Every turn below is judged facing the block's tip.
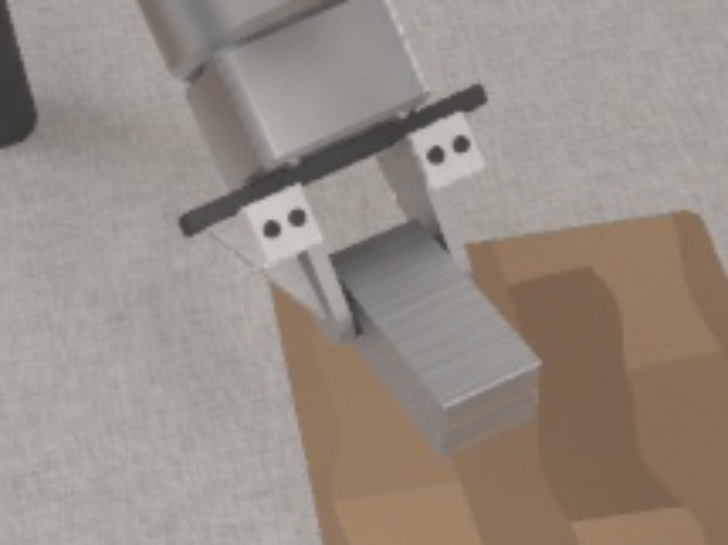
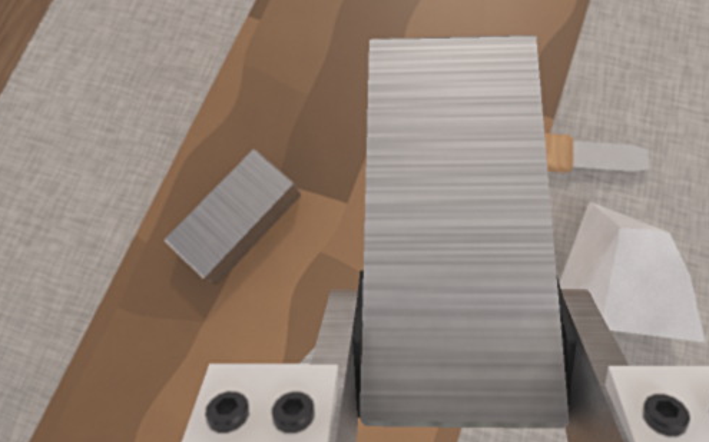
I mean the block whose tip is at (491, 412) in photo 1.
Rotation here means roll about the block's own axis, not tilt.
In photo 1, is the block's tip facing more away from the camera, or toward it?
Toward
